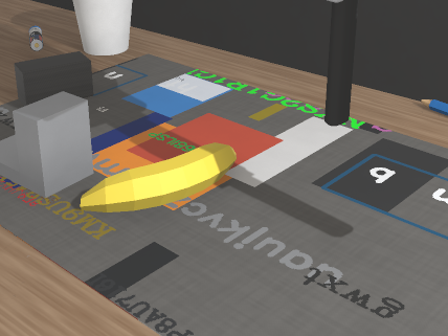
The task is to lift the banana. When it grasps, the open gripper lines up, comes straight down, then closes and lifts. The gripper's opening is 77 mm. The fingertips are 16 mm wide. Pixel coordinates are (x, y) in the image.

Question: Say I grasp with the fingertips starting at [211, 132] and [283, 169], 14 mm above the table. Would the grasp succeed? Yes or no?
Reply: No
